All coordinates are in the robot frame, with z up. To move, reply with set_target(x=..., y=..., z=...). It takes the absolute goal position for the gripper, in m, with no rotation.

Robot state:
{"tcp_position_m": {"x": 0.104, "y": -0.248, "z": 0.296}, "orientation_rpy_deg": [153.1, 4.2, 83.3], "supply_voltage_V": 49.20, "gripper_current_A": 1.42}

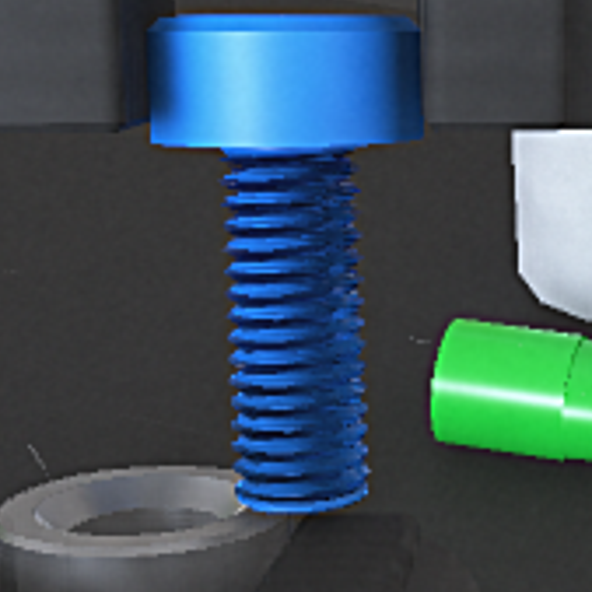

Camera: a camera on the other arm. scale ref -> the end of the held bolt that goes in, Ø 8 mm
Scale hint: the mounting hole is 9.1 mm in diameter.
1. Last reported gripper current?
1.42 A
